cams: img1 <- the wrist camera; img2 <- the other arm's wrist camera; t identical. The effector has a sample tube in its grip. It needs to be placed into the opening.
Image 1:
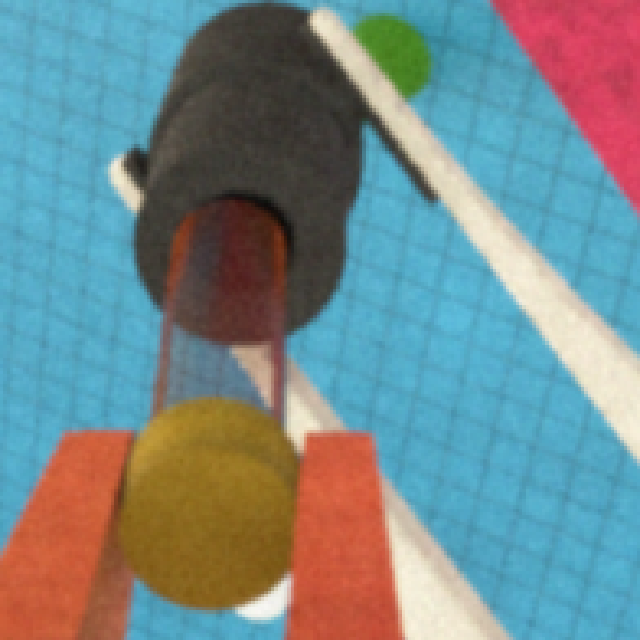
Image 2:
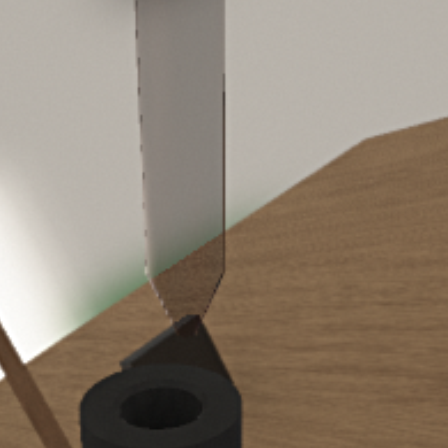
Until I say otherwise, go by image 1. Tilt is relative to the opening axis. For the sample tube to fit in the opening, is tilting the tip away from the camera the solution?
Yes
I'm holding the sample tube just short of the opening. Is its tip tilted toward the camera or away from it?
Toward the camera.
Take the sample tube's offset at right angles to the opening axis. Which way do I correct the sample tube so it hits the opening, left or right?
right
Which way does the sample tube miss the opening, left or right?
left
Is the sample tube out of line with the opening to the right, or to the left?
left
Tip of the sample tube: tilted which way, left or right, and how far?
3° to the left
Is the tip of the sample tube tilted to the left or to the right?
The tip is tilted to the left.
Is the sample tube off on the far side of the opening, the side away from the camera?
No
